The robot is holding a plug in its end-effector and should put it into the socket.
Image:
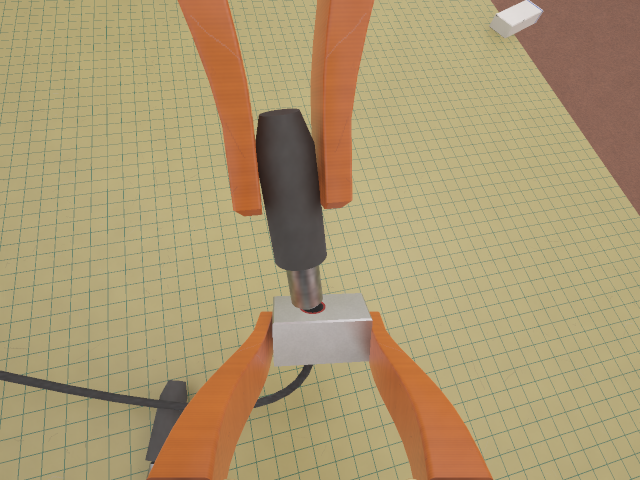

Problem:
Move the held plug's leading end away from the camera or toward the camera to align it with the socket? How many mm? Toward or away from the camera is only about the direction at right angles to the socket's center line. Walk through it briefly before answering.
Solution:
Tip at [307, 302], socket at [312, 306]
Gap along the axis ≈ 28.2 mm
Pushed straight in, it lands at [307, 385]
Its miss has a component of 77.3 px toward the camera
Scale that way ≈ 1.84 px/mm
Offset = 77.3 / 1.84 = 42.0 mm
So: away, 42.0 mm
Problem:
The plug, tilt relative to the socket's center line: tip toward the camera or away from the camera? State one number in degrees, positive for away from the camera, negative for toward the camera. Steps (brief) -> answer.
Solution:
If it were straight, the plug would be seen about 58° from end-on
It's seen about 53° from end-on
Its back end leans 58 - 53 = 5° toward the camera, so its tip points away from the camera
So: 5
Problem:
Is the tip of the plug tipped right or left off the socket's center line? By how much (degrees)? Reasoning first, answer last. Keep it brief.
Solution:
Tip at [307, 302]
30 mm back along its center line: [291, 195]
If it were straight, that would be at [308, 191]
The difference has a component of 16.1 px left
At about 4.38 px/mm, that's 16.1 / 4.38 = 3.7 mm
Its back end leans asin(3.7 / 30) = 7° that way, so its tip points right
So: right, 7°
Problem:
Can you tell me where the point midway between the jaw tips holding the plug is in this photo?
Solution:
[291, 204]
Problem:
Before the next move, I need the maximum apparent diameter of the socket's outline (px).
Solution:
22 px
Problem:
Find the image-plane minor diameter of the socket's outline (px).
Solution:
12 px
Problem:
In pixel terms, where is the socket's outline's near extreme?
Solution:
[312, 312]
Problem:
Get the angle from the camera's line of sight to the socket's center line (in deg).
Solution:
57°
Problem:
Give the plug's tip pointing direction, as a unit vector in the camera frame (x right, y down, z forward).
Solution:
[0.10, 0.88, 0.46]
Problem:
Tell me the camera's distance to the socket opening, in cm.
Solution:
14.9 cm
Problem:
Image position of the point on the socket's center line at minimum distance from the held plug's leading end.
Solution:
[313, 241]
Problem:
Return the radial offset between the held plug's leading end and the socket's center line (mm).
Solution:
42.1 mm
